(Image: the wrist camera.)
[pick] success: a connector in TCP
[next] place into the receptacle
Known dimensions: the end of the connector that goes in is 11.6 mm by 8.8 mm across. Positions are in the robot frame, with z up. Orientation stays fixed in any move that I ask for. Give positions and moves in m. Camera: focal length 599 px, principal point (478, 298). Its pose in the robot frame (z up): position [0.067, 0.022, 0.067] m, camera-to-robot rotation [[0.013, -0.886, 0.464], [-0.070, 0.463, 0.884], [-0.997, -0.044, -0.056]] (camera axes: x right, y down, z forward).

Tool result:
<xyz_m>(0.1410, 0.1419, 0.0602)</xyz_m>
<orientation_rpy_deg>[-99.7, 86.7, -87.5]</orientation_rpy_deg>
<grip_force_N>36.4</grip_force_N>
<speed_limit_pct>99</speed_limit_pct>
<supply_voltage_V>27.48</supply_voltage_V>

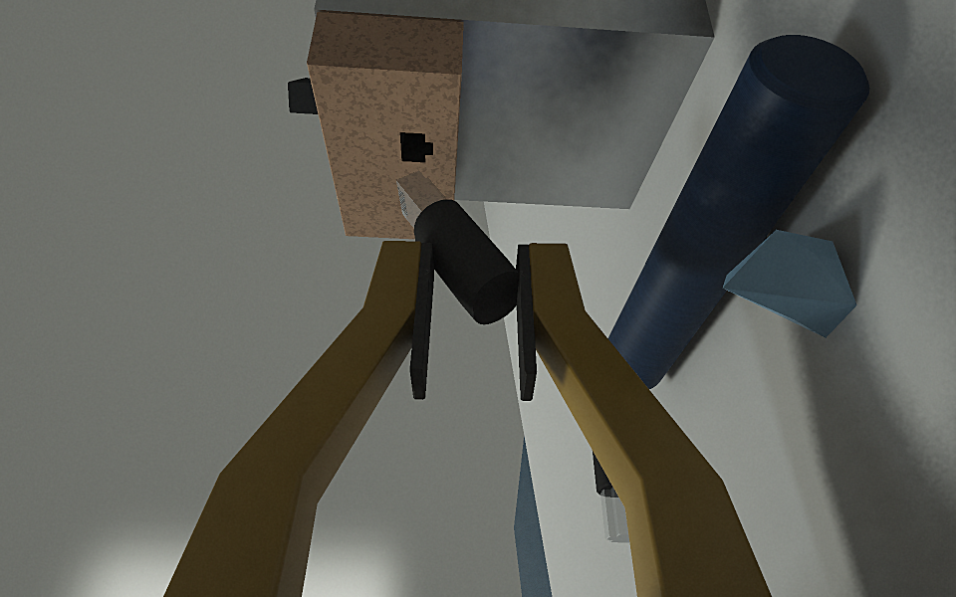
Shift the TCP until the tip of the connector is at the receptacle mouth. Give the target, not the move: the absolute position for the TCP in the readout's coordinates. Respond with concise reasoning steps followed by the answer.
Now at (0.1410, 0.1419, 0.0602)
Move by (0.0171, 0.0023, 0.0004)
x: 0.1410 + 0.0171 = 0.1581
y: 0.1419 + 0.0023 = 0.1442
z: 0.0602 + 0.0004 = 0.0606
=> (0.1581, 0.1442, 0.0606)

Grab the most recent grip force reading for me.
36.4 N
